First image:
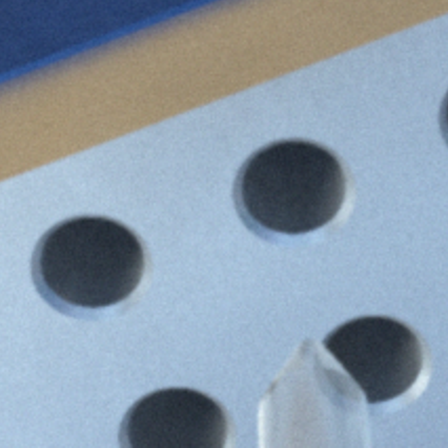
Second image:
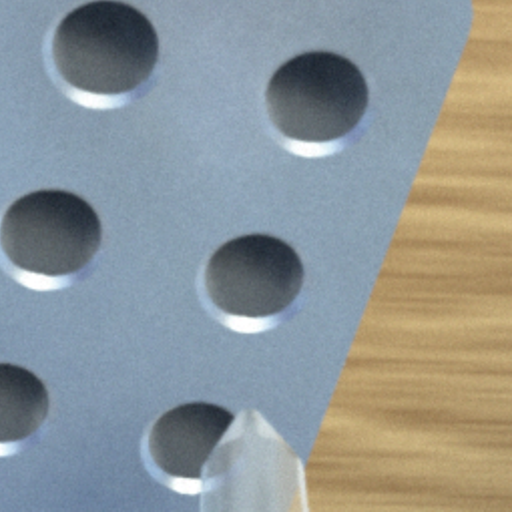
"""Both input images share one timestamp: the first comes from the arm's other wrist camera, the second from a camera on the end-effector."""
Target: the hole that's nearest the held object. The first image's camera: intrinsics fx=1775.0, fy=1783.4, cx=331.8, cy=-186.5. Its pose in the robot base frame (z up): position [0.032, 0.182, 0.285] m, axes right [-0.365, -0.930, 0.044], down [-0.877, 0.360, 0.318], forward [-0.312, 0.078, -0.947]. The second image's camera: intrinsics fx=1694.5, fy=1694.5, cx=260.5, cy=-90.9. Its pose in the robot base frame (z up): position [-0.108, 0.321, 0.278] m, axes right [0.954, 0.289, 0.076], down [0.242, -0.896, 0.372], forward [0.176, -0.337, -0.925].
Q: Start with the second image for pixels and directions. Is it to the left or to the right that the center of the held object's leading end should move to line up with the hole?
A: Right
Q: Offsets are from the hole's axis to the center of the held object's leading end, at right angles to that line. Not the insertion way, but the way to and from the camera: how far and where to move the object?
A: 1.0 mm farther from the camera
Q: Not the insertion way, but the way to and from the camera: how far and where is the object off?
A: 1.0 mm too close to the camera
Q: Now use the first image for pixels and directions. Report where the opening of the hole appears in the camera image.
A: [294, 192]
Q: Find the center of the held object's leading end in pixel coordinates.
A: [310, 349]
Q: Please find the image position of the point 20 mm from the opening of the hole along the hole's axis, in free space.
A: [299, 298]
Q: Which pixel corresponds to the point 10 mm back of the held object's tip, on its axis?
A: [313, 418]
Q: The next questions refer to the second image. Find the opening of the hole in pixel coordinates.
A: [254, 281]
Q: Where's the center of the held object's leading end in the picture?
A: [248, 419]
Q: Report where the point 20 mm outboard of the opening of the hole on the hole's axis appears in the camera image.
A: [268, 392]
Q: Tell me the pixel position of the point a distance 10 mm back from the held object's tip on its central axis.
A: [252, 485]
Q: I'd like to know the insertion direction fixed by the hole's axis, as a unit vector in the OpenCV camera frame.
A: [-0.08, -0.37, 0.93]
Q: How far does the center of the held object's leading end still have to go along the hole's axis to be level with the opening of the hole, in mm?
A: 25.1 mm
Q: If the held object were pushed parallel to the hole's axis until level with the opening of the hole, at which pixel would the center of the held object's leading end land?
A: [233, 277]
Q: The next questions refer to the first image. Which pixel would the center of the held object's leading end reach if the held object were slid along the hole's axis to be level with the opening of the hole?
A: [302, 211]
